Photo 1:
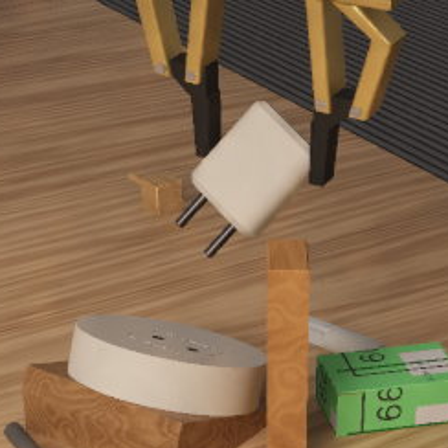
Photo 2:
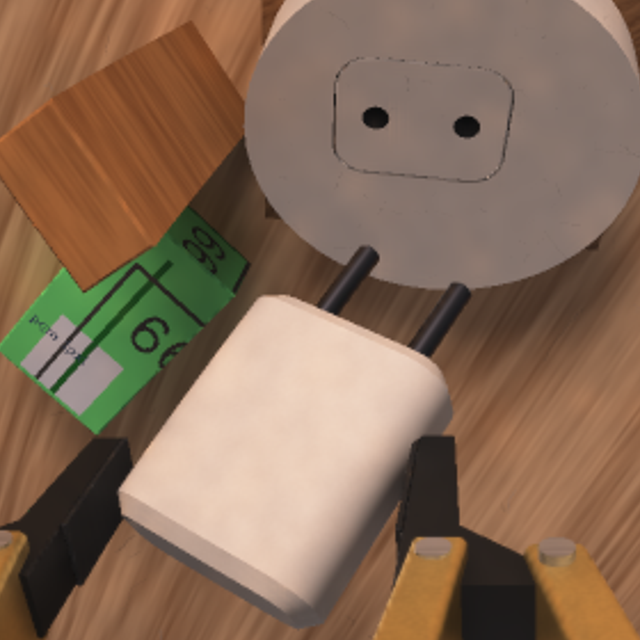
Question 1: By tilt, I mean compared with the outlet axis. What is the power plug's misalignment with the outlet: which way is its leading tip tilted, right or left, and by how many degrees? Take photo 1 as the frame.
Left, 30.9 degrees
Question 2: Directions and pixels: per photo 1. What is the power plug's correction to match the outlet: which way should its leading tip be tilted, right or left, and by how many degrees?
Right, 30.9 degrees
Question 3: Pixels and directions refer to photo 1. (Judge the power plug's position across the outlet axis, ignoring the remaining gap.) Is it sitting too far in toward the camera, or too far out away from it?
Too far out away from it
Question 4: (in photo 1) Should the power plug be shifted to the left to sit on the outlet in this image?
No
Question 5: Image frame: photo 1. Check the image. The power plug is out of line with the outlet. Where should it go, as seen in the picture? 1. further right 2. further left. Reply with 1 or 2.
1
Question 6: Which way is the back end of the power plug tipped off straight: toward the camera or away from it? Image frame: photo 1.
The back end is tipped toward the camera.
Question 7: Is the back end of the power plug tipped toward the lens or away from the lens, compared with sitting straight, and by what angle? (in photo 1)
Toward the lens, 2.8°
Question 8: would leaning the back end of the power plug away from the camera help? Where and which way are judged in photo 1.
yes
